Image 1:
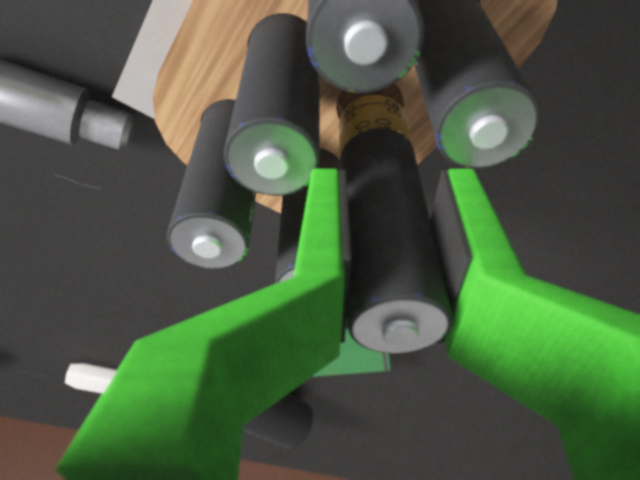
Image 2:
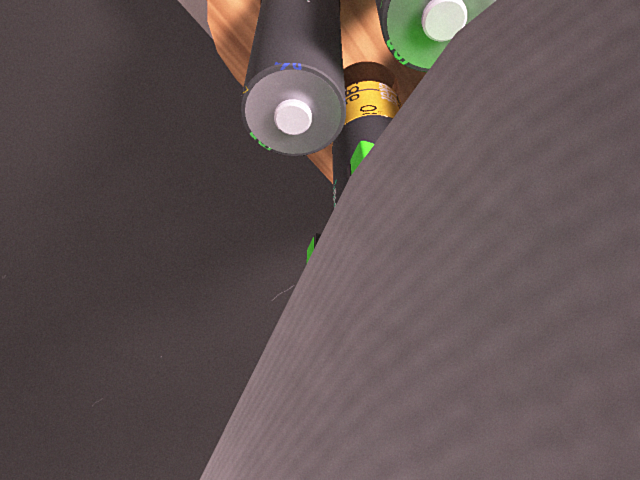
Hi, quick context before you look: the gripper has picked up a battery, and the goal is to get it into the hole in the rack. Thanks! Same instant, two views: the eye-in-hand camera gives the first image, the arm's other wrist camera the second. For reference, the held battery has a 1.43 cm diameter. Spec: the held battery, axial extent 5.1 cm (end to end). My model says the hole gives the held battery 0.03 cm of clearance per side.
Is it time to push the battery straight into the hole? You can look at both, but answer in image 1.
Yes. It's lined up and straight, so guide it straight in.
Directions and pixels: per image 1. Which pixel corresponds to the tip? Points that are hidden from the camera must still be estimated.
(372, 124)
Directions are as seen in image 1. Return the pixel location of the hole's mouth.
(369, 107)
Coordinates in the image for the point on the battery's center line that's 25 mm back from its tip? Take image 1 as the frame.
(383, 205)
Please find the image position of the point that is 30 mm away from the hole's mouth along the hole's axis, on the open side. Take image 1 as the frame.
(382, 198)
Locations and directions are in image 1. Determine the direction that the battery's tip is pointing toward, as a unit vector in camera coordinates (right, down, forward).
[0.00, -0.73, 0.69]
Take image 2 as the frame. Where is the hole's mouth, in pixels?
(364, 94)
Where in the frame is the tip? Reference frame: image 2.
(366, 112)
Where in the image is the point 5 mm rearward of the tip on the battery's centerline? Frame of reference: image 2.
(368, 126)
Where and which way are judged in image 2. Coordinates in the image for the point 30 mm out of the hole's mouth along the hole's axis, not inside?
(375, 187)
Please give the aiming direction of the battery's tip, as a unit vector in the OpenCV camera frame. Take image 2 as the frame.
[0.00, -0.73, 0.69]
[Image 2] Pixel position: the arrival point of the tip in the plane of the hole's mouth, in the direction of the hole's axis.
(364, 94)
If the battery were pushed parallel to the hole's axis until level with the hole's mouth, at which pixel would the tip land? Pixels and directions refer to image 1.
(370, 107)
